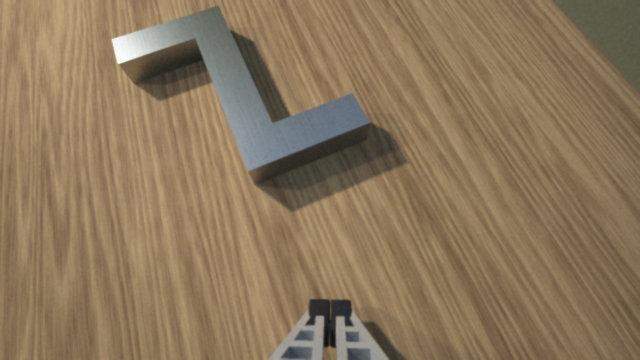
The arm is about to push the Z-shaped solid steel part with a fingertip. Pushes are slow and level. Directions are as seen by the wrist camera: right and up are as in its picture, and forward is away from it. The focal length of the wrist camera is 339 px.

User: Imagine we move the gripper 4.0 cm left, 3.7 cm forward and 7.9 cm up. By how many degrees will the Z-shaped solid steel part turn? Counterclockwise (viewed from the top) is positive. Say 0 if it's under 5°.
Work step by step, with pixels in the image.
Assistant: The push goes from [330, 307] to [257, 141].
In the image, it goes mostly up.
The center of mass is at [235, 88].
The push's line passes through the center of mass.
Pushing up, through the center of mass, slides it with almost no turn.
Answer: 0

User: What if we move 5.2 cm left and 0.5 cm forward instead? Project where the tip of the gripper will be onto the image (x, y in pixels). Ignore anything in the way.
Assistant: [218, 303]

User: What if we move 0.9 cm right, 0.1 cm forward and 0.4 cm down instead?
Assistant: [350, 315]

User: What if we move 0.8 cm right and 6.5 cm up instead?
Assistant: [346, 163]
